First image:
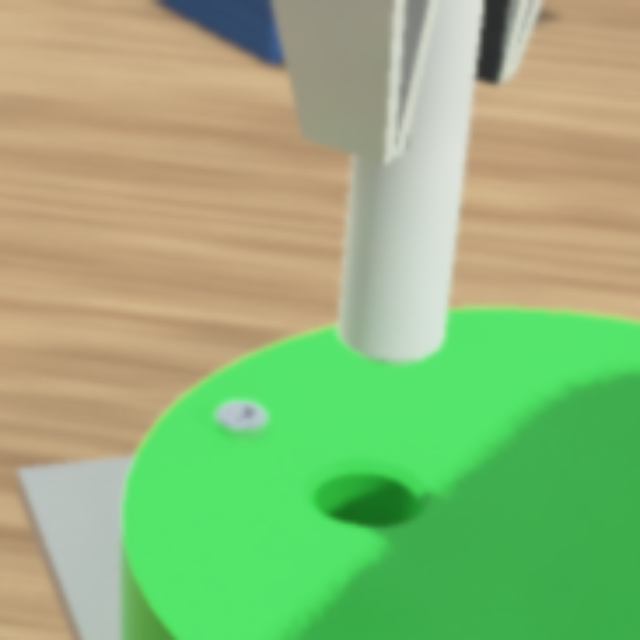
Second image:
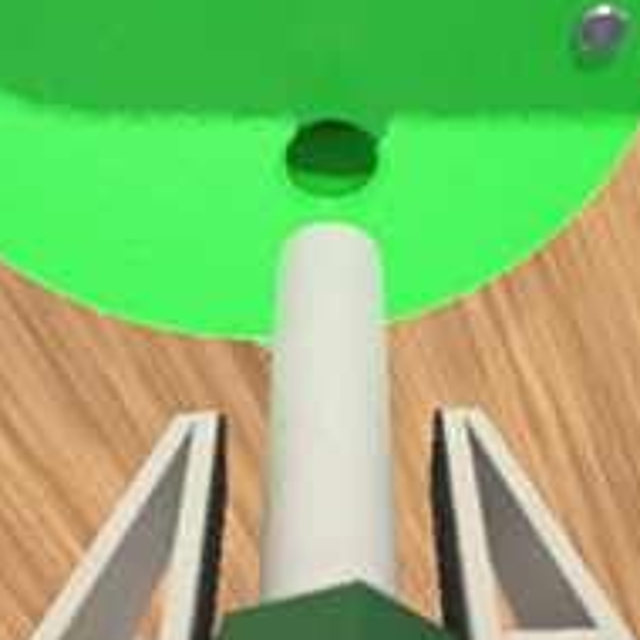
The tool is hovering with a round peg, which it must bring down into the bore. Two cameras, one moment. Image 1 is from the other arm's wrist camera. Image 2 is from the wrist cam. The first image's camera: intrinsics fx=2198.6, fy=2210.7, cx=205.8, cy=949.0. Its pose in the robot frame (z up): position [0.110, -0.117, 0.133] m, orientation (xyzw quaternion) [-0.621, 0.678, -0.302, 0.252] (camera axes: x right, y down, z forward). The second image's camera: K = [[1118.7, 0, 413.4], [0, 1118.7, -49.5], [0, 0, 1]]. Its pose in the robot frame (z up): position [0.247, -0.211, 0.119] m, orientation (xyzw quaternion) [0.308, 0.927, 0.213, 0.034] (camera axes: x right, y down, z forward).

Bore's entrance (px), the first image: (366, 492)
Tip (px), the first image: (389, 346)
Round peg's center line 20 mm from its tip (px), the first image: (410, 131)
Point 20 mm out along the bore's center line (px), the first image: (385, 299)
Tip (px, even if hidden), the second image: (330, 255)
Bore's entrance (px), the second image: (331, 165)
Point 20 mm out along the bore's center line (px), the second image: (331, 294)
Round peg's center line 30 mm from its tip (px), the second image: (329, 538)
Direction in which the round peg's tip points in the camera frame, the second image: [-0.07, -0.42, 0.91]
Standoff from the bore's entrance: 15.5 mm
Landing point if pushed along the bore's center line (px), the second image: (330, 159)
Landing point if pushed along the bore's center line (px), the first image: (374, 494)

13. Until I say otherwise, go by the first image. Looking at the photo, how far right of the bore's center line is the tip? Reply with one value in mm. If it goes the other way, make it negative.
0.7

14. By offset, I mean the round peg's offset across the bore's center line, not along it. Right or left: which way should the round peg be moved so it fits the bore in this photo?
left

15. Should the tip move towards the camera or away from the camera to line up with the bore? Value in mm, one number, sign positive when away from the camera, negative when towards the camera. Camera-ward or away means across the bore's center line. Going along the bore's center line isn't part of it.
0.2
